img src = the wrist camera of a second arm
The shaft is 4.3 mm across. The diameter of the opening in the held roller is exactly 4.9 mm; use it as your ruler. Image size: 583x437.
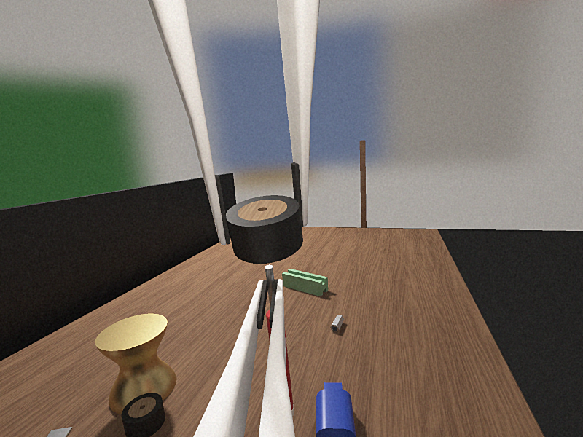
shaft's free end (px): (268, 266)
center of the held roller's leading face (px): (268, 244)
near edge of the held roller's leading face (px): (271, 263)
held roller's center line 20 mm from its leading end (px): (262, 210)
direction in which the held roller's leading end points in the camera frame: [0.12, 0.90, 0.43]
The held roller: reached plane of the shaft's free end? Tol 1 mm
no
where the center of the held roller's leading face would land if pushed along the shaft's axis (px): (271, 266)
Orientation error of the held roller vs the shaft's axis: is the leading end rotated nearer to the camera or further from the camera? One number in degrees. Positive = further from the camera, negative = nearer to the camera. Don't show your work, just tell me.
4
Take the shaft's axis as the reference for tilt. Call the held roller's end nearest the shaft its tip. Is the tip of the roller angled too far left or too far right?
Too far right
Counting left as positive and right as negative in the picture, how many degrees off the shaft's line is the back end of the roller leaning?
3°
